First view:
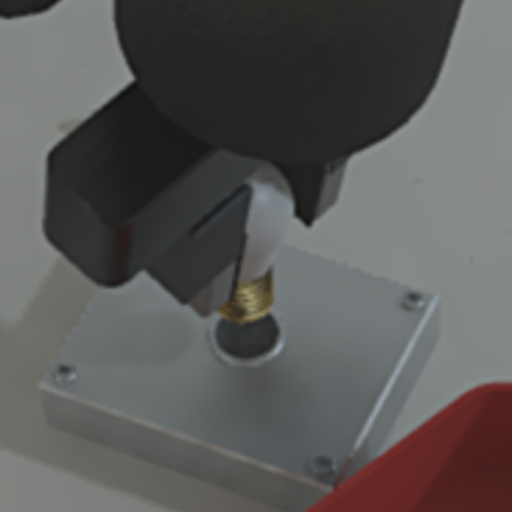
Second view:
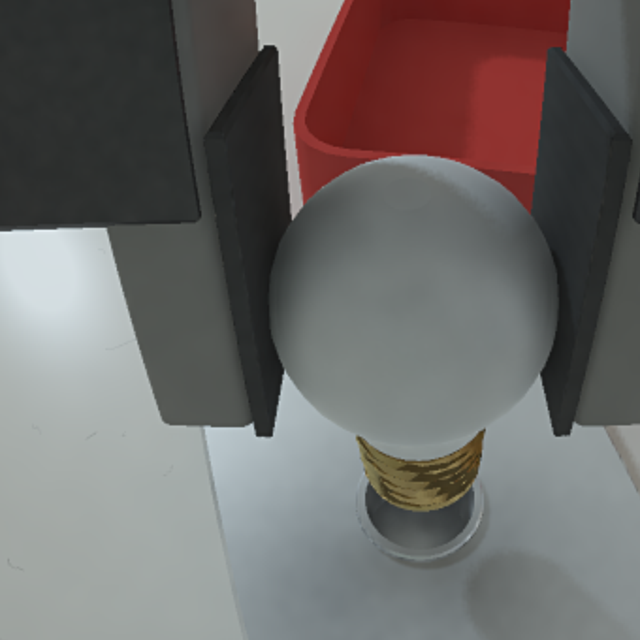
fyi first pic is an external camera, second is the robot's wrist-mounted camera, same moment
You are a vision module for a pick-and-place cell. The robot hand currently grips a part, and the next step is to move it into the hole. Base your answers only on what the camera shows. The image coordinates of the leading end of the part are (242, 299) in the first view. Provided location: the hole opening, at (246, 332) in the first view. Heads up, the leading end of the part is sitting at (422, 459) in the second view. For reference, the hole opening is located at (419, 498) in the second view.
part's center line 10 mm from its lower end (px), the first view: (241, 274)
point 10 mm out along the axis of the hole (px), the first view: (243, 309)
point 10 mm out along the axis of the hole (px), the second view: (422, 472)
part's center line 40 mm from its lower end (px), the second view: (411, 269)
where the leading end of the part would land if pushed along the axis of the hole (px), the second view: (419, 498)
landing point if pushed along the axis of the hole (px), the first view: (247, 332)
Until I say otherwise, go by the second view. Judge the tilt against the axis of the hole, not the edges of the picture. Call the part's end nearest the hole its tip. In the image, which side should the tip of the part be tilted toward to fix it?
Left
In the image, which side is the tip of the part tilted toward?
Right
